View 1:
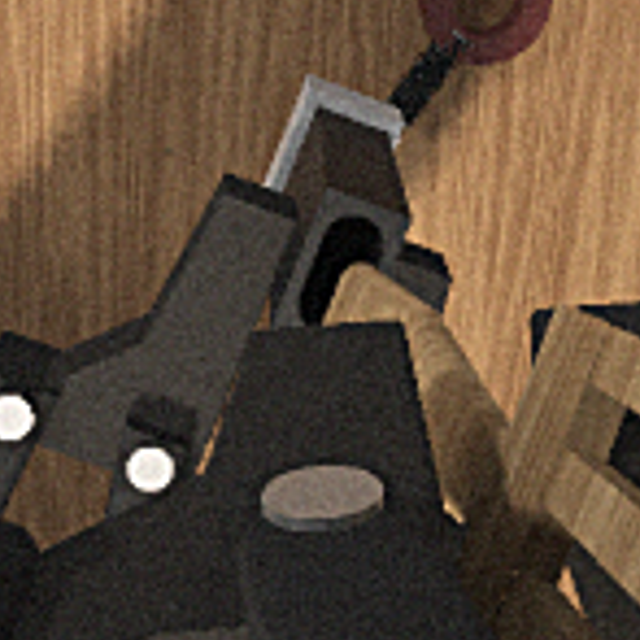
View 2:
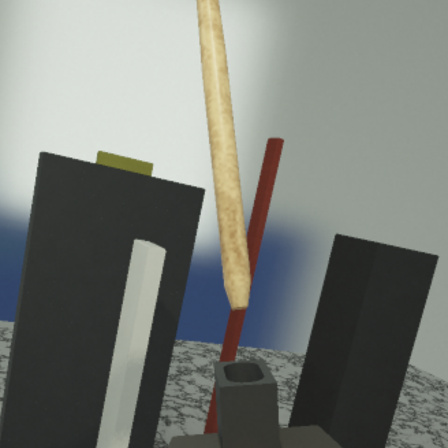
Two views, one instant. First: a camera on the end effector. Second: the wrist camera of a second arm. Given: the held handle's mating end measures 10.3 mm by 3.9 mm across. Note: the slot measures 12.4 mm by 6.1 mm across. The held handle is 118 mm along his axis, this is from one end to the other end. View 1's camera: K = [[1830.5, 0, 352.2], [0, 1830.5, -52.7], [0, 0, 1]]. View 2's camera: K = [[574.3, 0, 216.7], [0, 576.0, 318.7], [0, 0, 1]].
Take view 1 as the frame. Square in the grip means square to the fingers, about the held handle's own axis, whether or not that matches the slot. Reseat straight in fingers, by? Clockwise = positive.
-27°

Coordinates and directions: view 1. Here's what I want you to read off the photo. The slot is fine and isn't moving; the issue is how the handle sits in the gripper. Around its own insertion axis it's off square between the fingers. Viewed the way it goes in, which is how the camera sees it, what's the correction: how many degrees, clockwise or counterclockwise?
27 degrees counterclockwise

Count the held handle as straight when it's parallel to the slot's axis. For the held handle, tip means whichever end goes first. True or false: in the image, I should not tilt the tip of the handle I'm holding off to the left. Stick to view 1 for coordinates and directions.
True

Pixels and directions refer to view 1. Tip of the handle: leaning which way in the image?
Left

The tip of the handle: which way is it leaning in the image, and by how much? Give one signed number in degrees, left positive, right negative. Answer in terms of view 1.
5°

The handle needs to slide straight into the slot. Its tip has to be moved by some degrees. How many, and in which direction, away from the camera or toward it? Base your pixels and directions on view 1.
13 degrees, toward the camera.
